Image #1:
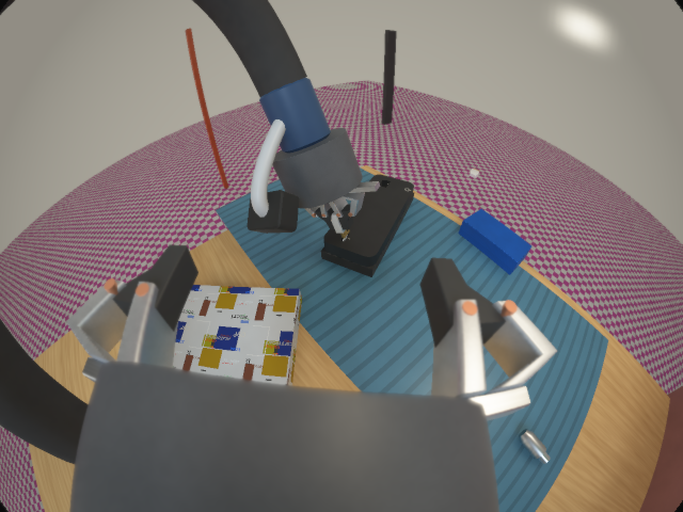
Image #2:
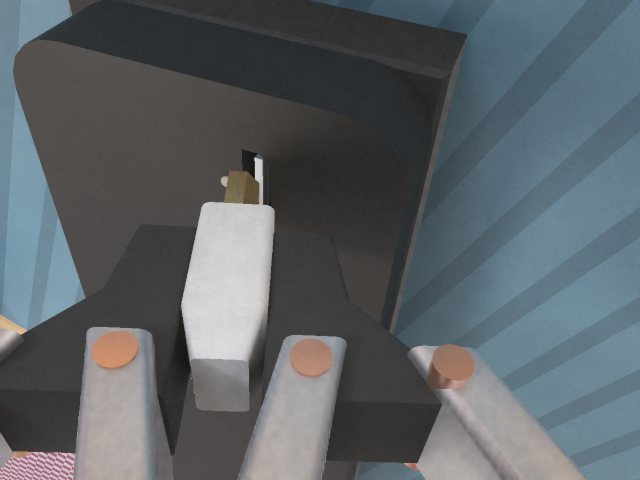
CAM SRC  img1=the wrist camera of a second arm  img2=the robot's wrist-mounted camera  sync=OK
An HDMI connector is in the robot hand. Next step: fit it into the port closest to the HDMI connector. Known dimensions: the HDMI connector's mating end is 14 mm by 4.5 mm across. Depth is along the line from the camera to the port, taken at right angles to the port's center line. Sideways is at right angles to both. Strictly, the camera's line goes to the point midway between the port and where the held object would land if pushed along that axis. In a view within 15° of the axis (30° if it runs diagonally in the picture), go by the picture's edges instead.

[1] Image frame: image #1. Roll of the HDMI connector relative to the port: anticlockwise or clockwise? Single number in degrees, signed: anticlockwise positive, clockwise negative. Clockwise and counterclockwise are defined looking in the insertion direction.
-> -1
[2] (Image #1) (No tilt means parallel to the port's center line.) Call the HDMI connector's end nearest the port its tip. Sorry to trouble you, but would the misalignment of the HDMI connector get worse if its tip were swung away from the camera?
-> No
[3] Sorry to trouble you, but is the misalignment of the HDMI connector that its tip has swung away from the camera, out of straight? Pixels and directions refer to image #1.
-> No
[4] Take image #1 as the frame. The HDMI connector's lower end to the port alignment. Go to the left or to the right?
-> left
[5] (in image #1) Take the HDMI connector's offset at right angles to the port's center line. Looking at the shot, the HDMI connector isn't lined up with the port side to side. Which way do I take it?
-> Left
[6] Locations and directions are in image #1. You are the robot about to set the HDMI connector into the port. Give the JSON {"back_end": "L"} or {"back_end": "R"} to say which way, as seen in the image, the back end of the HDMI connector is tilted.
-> {"back_end": "L"}
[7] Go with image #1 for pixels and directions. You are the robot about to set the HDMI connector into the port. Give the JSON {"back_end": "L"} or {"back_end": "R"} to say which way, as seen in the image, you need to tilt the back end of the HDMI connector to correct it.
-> {"back_end": "R"}
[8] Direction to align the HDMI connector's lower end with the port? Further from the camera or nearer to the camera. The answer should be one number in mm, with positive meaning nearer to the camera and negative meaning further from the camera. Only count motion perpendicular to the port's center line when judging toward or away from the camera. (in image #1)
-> 0.6
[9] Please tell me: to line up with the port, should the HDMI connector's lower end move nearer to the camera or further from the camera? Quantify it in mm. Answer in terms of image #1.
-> 0.6 mm nearer
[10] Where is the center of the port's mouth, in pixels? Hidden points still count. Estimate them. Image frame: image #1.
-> (344, 237)
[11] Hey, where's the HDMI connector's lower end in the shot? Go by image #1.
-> (345, 234)
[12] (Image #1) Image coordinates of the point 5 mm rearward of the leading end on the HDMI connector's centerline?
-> (344, 231)
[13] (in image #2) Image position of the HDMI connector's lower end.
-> (245, 205)
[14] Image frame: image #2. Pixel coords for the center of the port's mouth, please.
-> (256, 189)
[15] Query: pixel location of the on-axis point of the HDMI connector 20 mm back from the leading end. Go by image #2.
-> (232, 304)
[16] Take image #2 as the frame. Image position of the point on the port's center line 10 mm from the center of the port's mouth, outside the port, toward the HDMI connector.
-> (228, 228)
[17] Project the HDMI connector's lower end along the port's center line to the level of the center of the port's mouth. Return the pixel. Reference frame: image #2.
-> (254, 193)
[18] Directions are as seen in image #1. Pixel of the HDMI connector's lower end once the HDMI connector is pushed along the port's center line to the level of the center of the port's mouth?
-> (345, 237)
